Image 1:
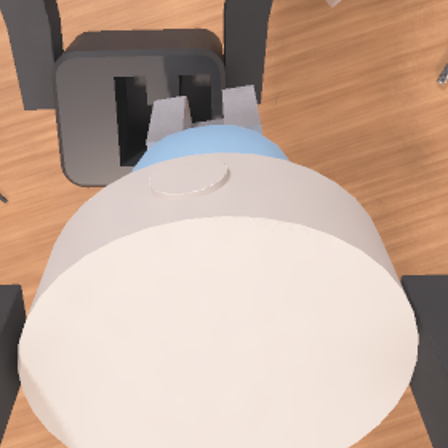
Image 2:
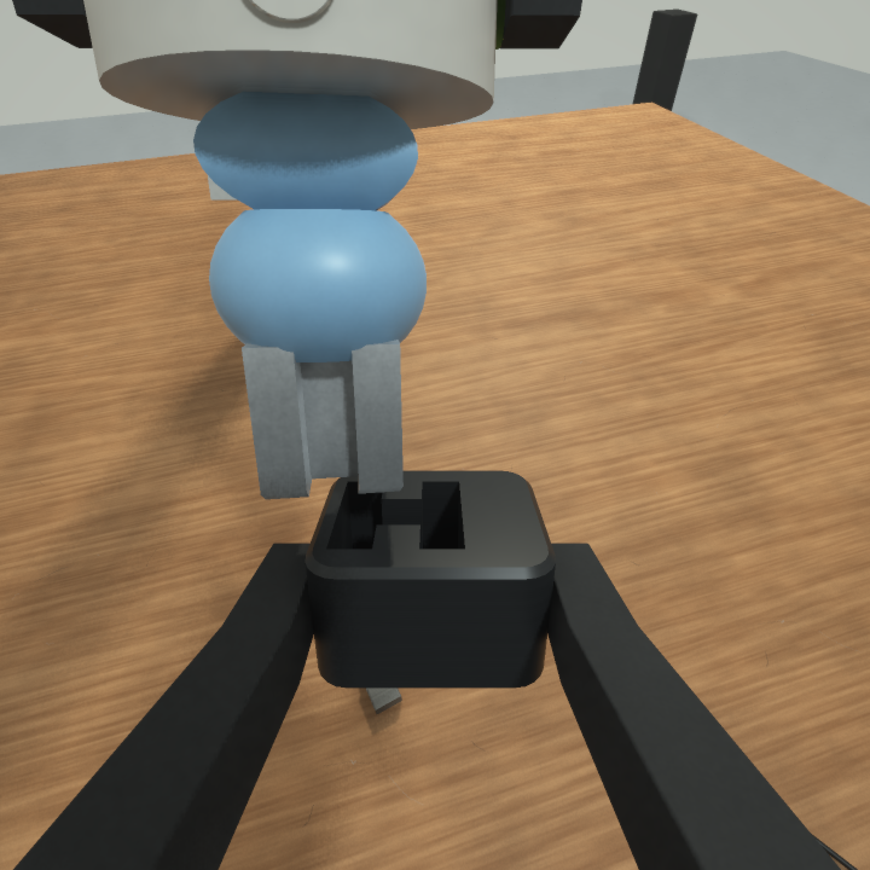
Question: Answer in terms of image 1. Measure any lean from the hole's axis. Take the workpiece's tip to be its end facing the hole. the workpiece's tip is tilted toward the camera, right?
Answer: yes
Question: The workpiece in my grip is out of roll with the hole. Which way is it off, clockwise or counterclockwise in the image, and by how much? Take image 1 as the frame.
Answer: Counterclockwise, by 8°.
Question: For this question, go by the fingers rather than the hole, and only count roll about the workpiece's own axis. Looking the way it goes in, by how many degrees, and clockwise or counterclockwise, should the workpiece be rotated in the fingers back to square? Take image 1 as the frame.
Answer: It should be rotated 8° clockwise back to square.
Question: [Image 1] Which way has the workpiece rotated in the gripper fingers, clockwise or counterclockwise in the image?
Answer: Counterclockwise
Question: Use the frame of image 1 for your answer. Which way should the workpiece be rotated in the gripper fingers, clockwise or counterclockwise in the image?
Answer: Clockwise
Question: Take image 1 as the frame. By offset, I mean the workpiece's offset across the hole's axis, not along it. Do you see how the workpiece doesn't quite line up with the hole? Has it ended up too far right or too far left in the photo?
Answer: It's ended up too far right.
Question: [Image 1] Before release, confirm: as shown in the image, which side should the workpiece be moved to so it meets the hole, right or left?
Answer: Left
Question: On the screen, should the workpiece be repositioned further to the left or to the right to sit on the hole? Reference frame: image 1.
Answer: It should be repositioned further to the left.
